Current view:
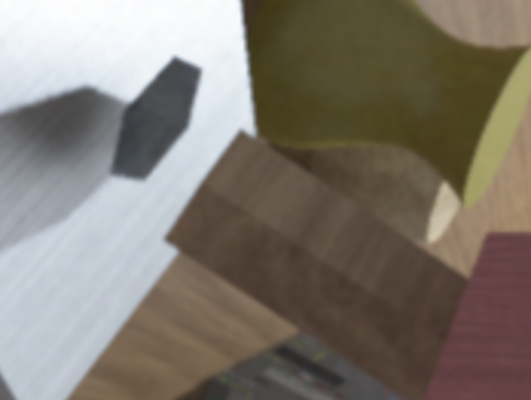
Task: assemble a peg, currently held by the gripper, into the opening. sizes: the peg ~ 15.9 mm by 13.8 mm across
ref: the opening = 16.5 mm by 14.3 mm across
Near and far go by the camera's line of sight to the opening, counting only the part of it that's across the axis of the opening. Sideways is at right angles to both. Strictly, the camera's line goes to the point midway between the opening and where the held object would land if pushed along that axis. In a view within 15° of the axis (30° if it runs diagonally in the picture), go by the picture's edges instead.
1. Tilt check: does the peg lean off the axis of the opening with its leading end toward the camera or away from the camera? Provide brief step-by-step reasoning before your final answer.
If it were straight, the peg would be seen about 68° from end-on
It's seen about 87° from end-on
Its rear end leans 87 - 68 = 19° away from the camera, so its leading end points toward the camera
=> Toward
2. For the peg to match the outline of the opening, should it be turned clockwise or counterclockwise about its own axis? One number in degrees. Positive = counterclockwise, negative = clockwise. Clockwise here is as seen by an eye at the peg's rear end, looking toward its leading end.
8
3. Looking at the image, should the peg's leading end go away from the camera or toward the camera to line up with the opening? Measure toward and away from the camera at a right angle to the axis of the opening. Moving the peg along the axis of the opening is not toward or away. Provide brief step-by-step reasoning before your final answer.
Leading end at x=203, y=184, opening at x=158, y=119
Gap along the axis ≈ 9.5 mm
Pushed straight in, it lands at x=132, y=148
Its miss has a component of 8.0 px toward the camera
Scale that way ≈ 3.94 px/mm
Offset = 8.0 / 3.94 = 2.0 mm
=> Away
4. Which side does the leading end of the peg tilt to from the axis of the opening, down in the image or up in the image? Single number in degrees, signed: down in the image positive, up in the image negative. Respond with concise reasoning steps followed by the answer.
Leading end at x=203, y=184
20 mm back along its center line: x=354, y=283
If it were straight, that would be at x=361, y=264
The difference has a component of 21.7 px down in the image
At about 9.78 px/mm, that's 21.7 / 9.78 = 2.2 mm
Its rear end leans asin(2.2 / 20) = 6° that way, so its leading end points up in the image
=> -6
